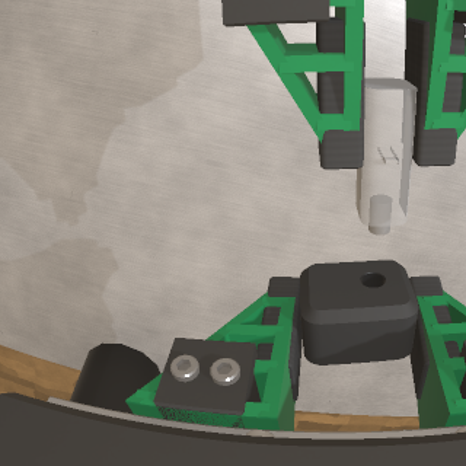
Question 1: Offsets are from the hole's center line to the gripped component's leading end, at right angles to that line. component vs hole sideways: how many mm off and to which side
0.9 mm, right

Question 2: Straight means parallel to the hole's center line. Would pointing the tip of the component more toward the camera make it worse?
Yes

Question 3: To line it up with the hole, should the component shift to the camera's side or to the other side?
the camera's side

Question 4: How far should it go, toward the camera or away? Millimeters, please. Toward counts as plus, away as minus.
+4.5 mm

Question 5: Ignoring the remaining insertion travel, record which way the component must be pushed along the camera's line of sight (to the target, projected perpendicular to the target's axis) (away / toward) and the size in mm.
Toward, 4.5 mm
